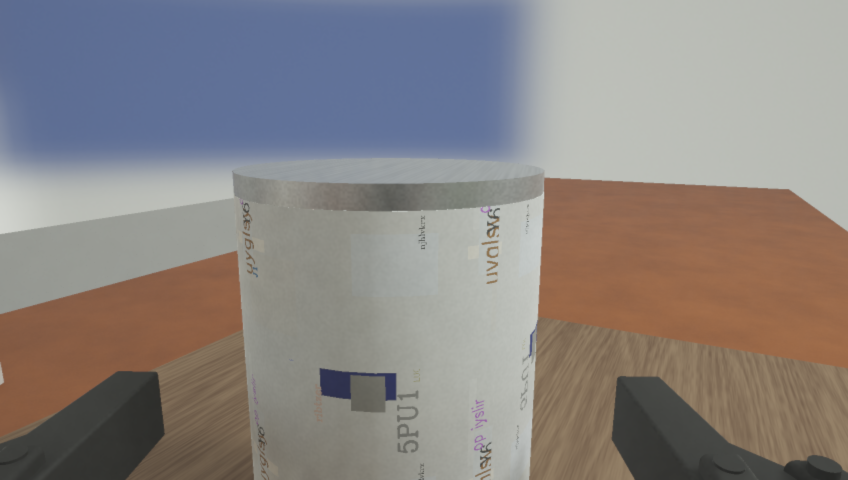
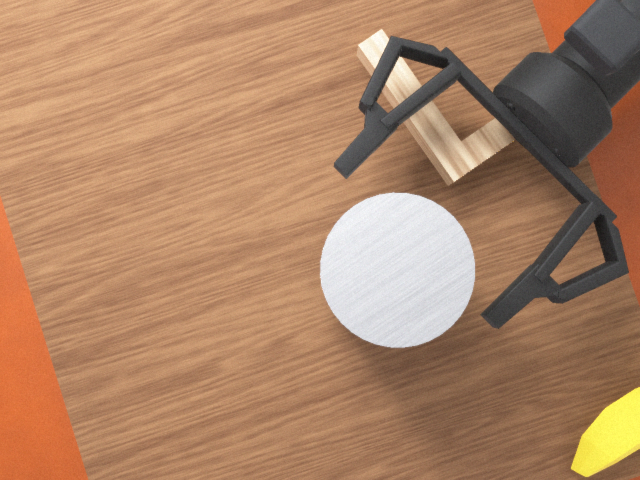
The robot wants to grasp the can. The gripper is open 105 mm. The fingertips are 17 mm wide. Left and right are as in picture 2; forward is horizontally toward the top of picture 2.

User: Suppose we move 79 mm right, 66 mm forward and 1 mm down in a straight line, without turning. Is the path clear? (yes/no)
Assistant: yes
